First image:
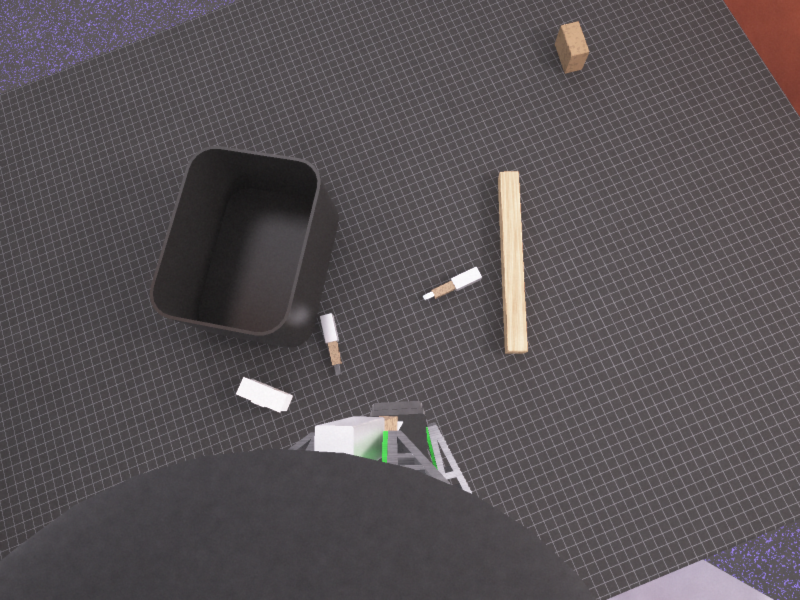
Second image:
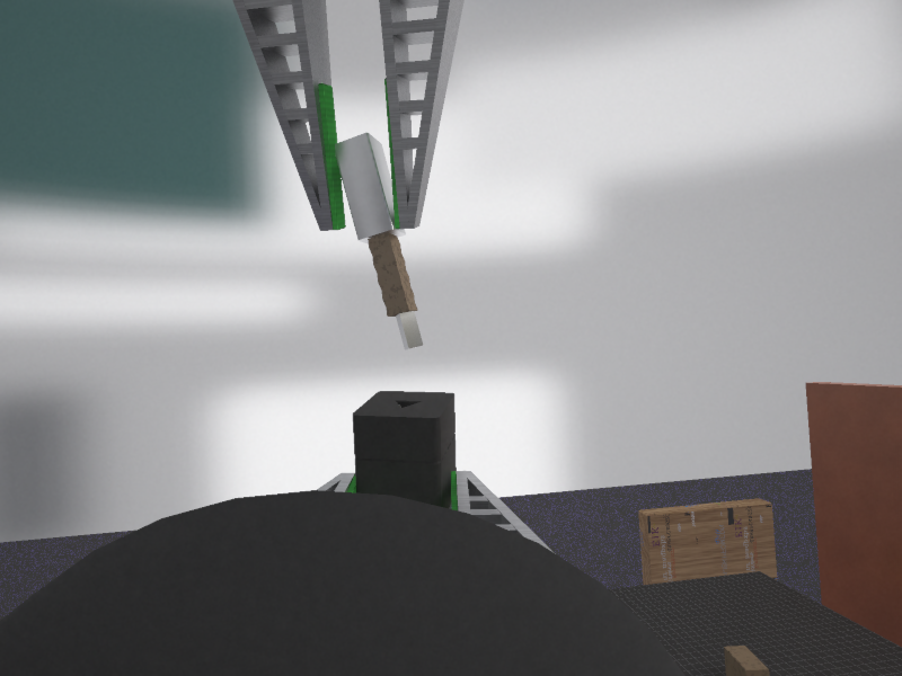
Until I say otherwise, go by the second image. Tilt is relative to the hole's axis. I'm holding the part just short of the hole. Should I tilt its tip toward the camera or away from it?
Away from the camera.

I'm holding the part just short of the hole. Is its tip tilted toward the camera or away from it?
Toward the camera.

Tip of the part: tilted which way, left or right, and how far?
13° to the right

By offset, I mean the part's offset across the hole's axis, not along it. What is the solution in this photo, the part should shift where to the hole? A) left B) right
A

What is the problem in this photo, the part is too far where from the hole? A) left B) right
B

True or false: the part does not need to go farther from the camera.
True

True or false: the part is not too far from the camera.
False
